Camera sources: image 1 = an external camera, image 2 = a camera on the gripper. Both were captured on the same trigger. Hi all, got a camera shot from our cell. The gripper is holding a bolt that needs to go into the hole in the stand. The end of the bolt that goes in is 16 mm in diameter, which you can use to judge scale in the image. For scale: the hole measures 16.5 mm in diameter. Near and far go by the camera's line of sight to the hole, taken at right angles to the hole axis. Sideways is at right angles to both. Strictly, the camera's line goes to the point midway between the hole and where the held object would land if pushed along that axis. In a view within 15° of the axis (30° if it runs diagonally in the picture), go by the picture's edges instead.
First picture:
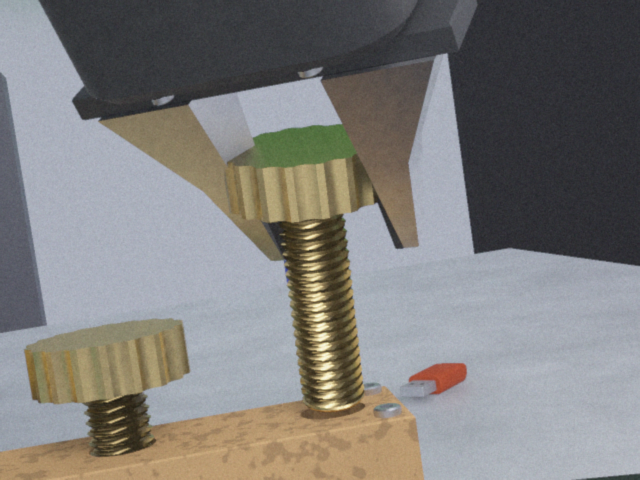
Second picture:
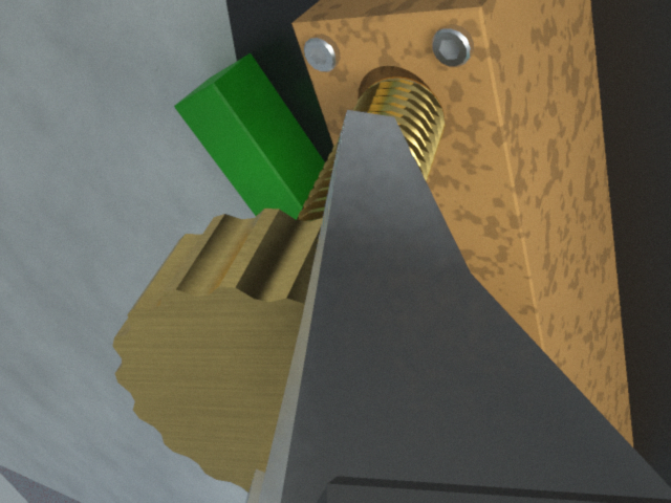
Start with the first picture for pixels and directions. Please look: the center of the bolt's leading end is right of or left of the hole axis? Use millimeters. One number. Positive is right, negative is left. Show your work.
Tip at (333, 398), hole at (332, 410)
Gap along the axis ≈ 3.6 mm
Pushed straight in, it lands at (335, 412)
Its miss has a component of 2.7 px right
Scale that way ≈ 4.0 px/mm
Offset = 2.7 / 4.0 = 0.7 mm
Answer: 0.7
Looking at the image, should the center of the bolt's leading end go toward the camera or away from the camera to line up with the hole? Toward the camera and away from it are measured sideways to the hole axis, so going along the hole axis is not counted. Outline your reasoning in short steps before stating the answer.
The first picture: tip at (333, 398), hole at (332, 410)
The second picture: tip at (401, 116), hole at (398, 107)
Let g be the gap along the axis, d the offset away from the first picture's camera, and s the offset to the right in the first picture
s ≈ 0.7 mm
In the first picture it looks 2.9 mm out along the axis: 0.97 g + 0.23 d = 2.9
In the second picture it looks 1.4 mm across the axis (right is positive): -0.72 d - 0.7 s = 1.4
Solving: g = 3.6 mm, d = -2.6 mm
Answer: away
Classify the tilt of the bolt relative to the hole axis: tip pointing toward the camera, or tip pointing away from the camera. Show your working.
If it were straight, the bolt would be seen about 77° from end-on
It's seen about 63° from end-on
Its rear end leans 77 - 63 = 14° toward the camera, so its tip points away from the camera
Answer: away
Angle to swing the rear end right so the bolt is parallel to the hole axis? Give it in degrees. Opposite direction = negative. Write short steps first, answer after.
Tip at (333, 398)
50 mm back along its center line: (310, 206)
If it were straight, that would be at (304, 198)
The difference has a component of 4.1 px right
At about 4.19 px/mm, that's 4.1 / 4.19 = 1.0 mm
Its rear end leans asin(1.0 / 50) = 1° that way, so its tip points left
Answer: -1
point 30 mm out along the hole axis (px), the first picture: (315, 292)
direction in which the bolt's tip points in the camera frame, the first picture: [0.11, 0.94, 0.32]
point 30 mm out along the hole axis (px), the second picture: (310, 206)
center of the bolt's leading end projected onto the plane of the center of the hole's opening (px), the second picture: (410, 105)
